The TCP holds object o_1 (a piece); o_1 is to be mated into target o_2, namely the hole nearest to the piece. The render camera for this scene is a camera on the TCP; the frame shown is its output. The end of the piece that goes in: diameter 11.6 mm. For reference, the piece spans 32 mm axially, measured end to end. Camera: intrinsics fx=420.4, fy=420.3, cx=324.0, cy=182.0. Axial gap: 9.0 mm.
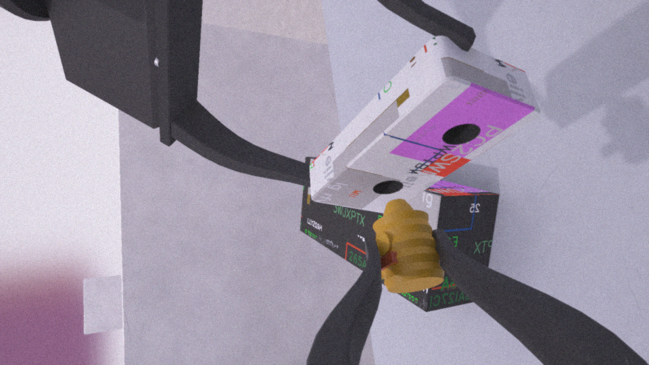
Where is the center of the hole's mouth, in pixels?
[388, 187]
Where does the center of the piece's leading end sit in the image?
[396, 203]
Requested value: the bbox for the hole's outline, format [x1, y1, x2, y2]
[373, 180, 402, 194]
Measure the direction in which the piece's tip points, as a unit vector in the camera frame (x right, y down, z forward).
[-0.13, -0.87, 0.47]
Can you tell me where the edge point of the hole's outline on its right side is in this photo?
[402, 185]
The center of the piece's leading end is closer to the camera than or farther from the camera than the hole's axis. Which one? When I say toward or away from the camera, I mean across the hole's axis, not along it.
closer
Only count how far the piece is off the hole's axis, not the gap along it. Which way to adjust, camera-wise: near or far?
Far.
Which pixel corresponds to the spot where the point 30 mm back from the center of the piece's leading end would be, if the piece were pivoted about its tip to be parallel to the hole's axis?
[408, 280]
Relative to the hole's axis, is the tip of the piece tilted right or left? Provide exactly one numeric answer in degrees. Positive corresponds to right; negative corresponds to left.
-4
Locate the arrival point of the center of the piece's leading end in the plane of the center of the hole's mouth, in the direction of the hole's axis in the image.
[392, 182]
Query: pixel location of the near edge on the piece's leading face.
[395, 199]
